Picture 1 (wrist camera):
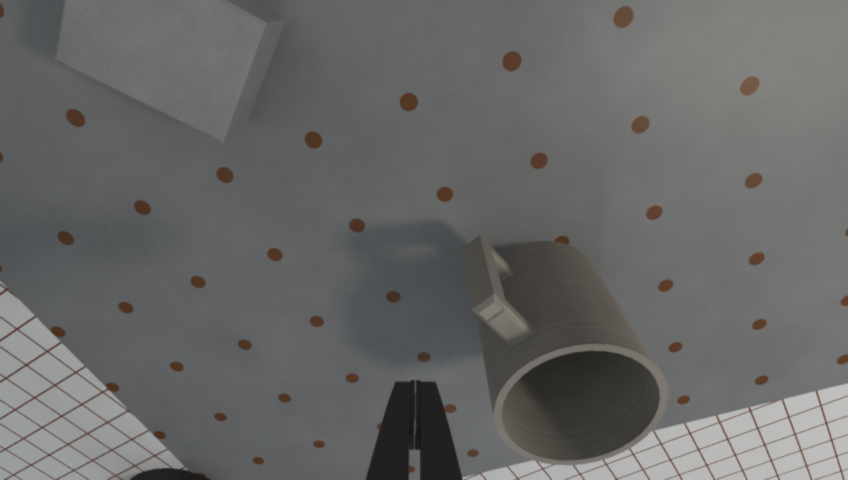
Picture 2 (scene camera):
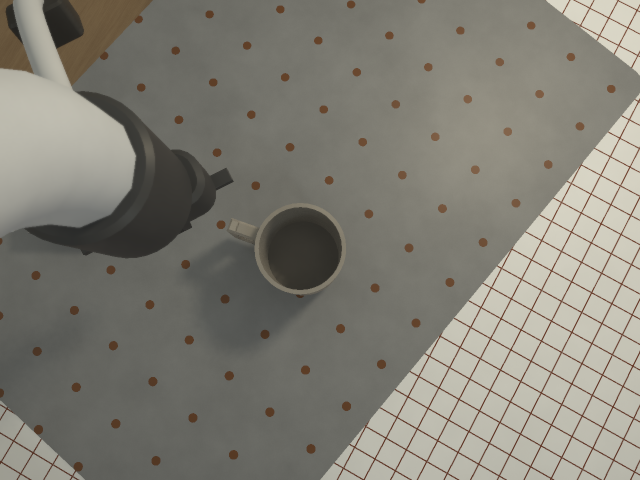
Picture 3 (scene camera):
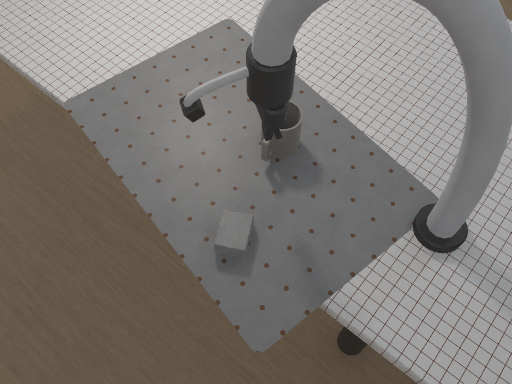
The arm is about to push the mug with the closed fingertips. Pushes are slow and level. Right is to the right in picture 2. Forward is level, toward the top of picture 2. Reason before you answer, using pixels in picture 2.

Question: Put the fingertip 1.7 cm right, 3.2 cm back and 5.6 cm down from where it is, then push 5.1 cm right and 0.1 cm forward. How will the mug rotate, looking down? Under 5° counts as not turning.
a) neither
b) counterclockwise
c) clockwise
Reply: Center of mass: (295, 251)
Path: (217, 271) to (277, 269)
Looking along the push, its line passes 1.8 cm right of the center of mass.
Pushing on the right turns it counterclockwise.
Answer: b
